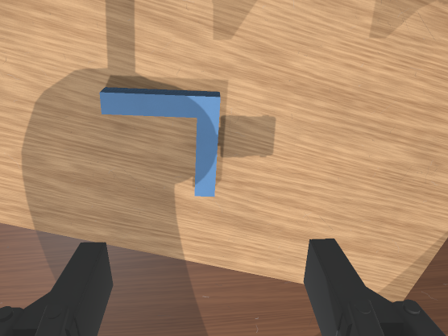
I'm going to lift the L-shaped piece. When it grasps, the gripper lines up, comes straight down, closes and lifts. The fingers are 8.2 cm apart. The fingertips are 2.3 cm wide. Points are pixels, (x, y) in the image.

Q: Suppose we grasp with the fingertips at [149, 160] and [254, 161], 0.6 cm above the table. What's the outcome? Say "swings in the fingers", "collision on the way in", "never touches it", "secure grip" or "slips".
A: secure grip
